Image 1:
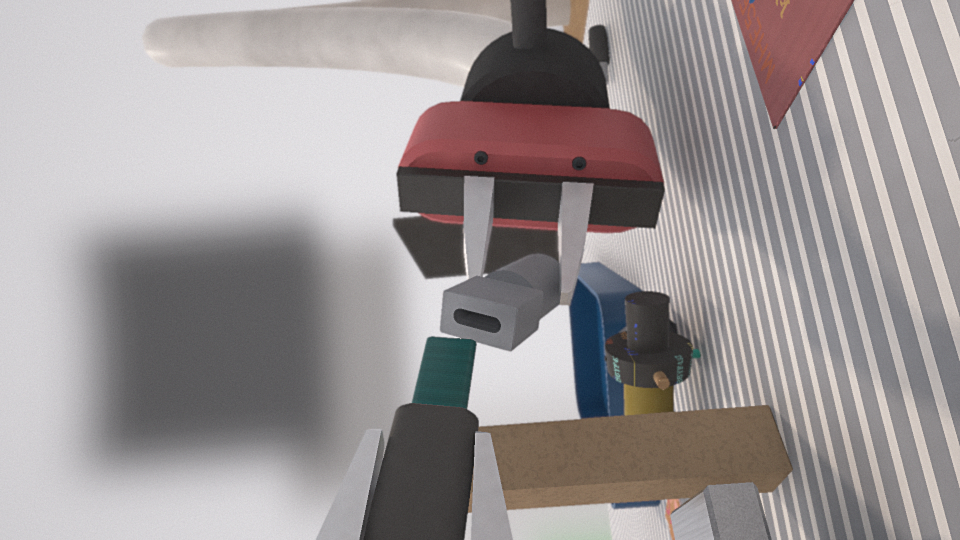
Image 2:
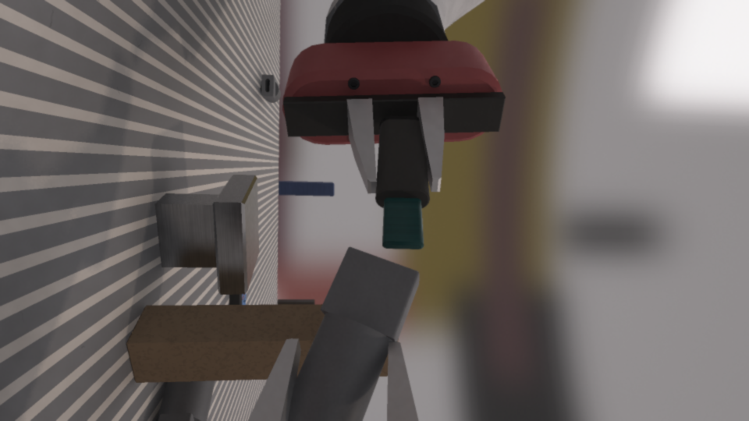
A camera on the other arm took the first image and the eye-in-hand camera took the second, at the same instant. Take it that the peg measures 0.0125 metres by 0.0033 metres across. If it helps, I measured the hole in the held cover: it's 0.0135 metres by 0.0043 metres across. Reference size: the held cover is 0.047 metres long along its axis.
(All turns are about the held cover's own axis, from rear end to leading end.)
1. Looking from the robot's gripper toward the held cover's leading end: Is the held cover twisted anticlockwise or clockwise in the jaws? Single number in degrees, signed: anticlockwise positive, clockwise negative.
3
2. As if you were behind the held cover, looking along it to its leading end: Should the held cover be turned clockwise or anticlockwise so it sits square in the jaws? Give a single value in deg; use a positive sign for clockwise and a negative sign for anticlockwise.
3
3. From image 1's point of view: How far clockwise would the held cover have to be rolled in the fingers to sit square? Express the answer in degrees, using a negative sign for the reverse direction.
-3
